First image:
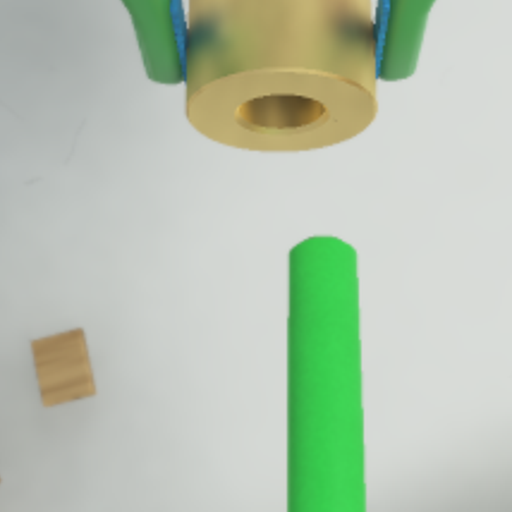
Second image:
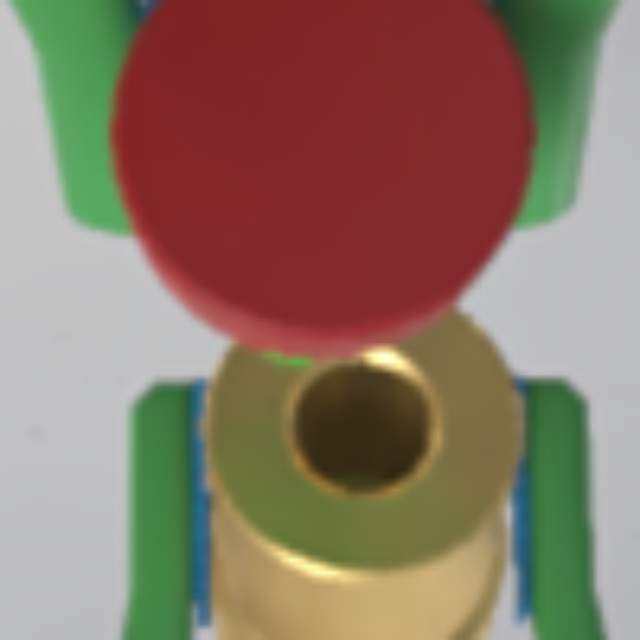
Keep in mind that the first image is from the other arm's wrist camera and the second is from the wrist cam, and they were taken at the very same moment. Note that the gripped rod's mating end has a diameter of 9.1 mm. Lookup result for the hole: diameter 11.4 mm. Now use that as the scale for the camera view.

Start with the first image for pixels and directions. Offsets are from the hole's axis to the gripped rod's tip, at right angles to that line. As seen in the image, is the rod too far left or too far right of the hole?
Too far right
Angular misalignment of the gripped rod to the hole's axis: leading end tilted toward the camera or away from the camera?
Away
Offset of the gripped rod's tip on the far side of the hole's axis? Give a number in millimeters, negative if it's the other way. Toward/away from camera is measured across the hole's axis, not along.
3.8
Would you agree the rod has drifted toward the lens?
No
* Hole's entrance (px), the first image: (281, 115)
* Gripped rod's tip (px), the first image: (322, 248)
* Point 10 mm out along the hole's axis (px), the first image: (282, 184)
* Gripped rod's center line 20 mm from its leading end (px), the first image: (325, 387)
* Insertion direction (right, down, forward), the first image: [-0.02, -0.98, 0.22]
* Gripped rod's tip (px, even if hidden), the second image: (297, 304)
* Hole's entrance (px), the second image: (363, 423)
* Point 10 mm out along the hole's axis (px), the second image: (365, 383)
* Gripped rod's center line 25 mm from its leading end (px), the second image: (303, 265)
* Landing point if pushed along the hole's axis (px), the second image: (298, 381)
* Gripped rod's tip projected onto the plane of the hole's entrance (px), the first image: (319, 126)
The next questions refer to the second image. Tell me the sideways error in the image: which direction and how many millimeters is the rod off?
Left, 5.2 mm
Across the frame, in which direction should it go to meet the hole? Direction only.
right
